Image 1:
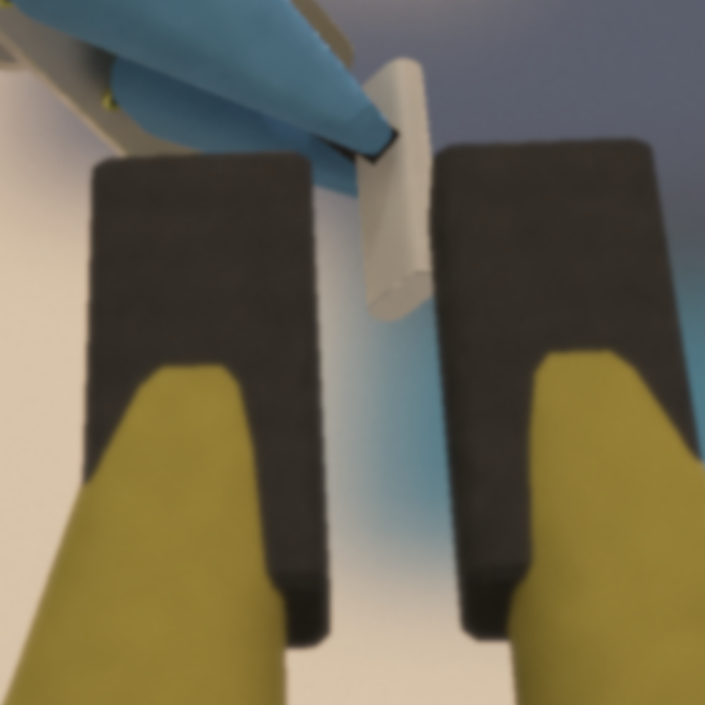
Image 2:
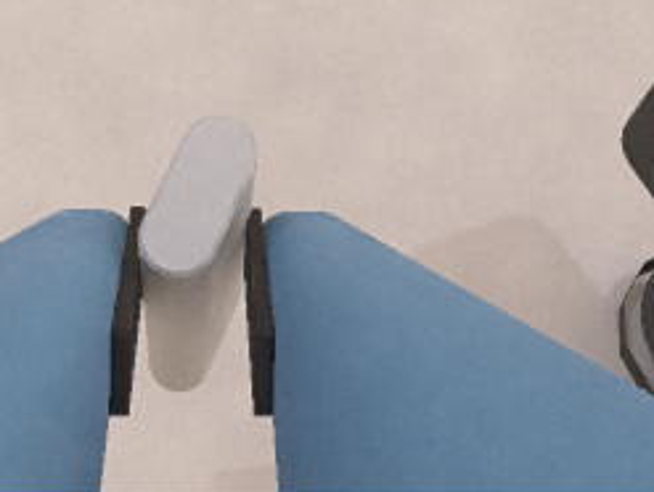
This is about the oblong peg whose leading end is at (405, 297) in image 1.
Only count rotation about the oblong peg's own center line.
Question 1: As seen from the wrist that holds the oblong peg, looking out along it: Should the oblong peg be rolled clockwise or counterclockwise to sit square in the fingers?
counterclockwise
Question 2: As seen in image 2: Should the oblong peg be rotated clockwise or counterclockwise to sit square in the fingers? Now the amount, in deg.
counterclockwise, 24°
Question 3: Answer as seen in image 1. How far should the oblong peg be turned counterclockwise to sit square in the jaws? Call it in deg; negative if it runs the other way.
-24
